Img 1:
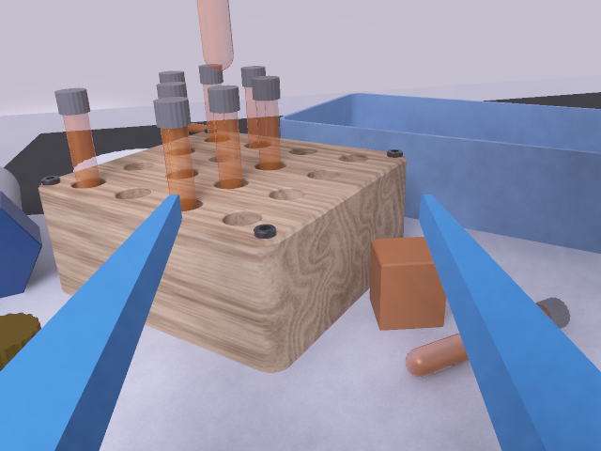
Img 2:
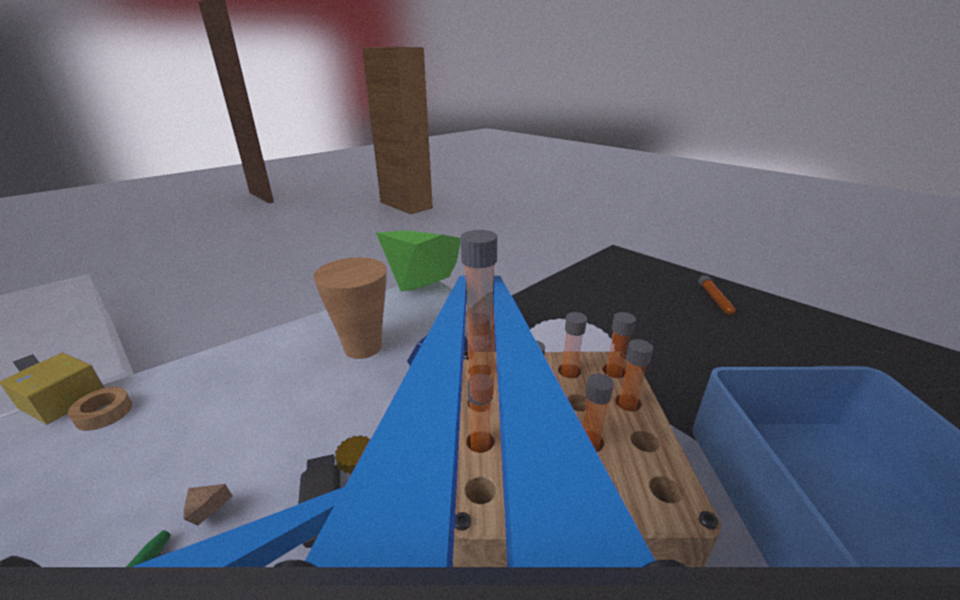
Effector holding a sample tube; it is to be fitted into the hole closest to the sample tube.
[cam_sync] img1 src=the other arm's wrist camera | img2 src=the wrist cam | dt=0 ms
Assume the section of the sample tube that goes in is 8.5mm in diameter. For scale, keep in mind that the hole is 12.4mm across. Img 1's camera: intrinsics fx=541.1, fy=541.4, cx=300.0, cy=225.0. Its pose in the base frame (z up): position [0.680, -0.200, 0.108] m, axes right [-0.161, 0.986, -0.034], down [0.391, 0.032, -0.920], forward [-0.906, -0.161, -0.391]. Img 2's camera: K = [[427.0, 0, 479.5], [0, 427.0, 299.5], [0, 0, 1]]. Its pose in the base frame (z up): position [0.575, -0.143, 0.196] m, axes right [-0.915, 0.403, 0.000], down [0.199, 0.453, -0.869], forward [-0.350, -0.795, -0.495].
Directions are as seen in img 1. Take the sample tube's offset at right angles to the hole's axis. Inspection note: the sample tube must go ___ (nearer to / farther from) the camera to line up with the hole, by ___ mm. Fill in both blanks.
Nearer to, 3.2 mm
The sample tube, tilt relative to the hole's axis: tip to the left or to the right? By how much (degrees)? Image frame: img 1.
right, 1 degree
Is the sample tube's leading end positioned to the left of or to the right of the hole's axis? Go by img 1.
left
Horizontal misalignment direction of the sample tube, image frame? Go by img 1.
left
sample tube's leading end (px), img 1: [220, 70]
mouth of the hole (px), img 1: [242, 217]
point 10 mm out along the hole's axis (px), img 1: [239, 187]
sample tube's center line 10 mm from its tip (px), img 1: [216, 33]
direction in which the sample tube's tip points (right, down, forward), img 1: [0.05, 0.91, 0.40]
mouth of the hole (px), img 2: [480, 489]
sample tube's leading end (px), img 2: [482, 399]
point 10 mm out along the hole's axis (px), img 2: [480, 472]
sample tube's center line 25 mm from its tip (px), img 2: [481, 341]
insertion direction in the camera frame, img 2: [0.00, 0.87, 0.50]
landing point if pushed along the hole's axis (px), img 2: [482, 480]
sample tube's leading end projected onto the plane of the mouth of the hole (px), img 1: [232, 214]
